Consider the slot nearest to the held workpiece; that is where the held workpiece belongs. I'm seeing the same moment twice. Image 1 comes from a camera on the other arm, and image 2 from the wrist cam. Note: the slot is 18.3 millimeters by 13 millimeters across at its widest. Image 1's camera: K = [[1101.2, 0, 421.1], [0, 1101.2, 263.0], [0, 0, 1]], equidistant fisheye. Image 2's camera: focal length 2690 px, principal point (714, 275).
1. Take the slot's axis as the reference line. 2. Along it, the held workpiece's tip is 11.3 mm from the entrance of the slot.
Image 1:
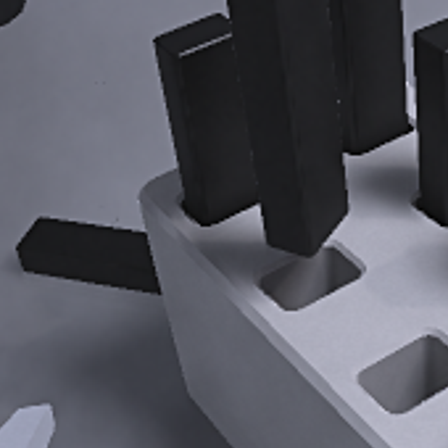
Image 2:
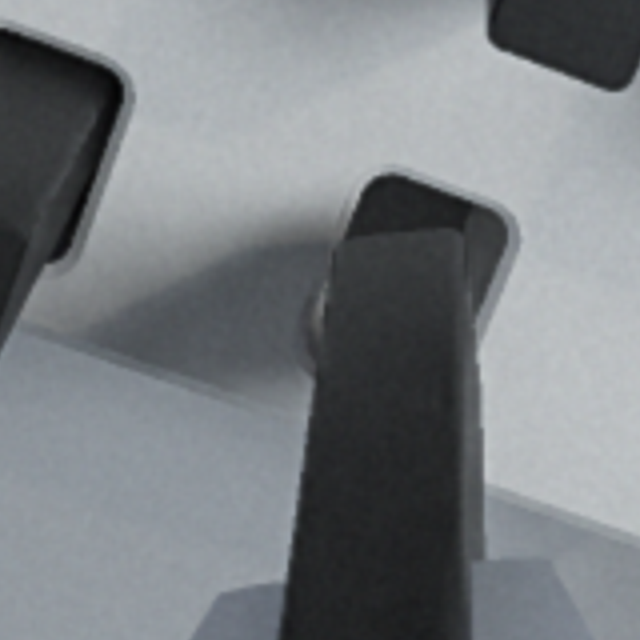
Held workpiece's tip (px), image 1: (308, 227)
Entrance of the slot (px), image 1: (309, 273)
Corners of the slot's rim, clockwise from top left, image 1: (253, 276), (329, 238), (366, 270), (288, 311)
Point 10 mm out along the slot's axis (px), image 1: (304, 234)
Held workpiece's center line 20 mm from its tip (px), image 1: (296, 143)
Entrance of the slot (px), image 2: (406, 291)
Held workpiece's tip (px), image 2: (408, 324)
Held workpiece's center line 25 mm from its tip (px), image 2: (401, 446)
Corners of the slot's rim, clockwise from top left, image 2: (371, 167), (518, 221), (440, 412), (295, 361)
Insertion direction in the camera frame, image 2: [-0.08, -0.31, 0.95]
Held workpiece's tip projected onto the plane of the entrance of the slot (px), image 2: (411, 281)
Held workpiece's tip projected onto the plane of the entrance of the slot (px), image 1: (314, 271)
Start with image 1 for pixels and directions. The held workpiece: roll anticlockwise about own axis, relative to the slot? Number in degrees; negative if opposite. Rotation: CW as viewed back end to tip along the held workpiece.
27
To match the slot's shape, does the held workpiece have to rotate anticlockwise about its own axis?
No
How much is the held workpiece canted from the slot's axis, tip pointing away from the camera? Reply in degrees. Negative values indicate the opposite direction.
1
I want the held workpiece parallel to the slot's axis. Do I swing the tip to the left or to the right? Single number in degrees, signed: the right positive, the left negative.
0
